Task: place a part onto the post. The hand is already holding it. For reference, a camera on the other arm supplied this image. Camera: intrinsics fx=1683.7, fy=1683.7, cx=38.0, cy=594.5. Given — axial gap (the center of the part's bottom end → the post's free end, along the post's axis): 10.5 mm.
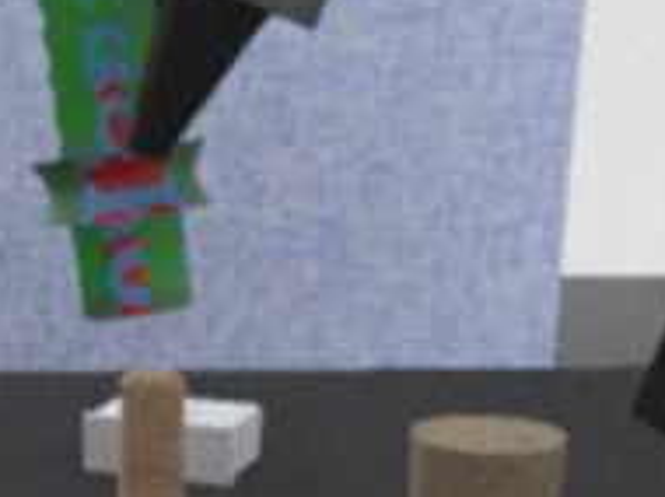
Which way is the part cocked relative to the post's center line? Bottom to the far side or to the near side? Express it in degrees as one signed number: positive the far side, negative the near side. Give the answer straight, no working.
-5
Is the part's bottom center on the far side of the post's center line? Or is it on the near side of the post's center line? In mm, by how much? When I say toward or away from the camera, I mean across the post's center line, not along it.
Can't tell exactly from this view: probably between 9.0 mm to the near side and 3.0 mm to the far side. A closer look or another angle would help.
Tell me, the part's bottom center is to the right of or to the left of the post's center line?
Left
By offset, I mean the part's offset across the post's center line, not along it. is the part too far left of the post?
yes
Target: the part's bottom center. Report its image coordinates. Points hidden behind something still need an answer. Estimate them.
x=139, y=311
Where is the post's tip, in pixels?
x=152, y=373
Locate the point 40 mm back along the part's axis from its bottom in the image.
x=105, y=61
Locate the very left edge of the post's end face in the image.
x=127, y=373
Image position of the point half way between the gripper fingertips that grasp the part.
x=125, y=136
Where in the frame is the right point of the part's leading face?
x=194, y=303
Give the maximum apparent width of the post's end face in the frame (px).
51 px
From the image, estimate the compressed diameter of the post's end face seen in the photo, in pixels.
11 px
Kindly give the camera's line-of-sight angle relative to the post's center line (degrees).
78 degrees
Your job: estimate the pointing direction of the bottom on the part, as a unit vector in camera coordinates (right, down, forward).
[0.15, 0.96, 0.25]
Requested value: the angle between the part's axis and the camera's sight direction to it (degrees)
85 degrees
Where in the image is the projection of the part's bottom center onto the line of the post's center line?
x=153, y=311
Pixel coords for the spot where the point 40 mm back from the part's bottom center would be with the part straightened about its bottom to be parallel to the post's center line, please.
x=141, y=58
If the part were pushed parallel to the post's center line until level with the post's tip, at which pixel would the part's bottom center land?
x=138, y=374
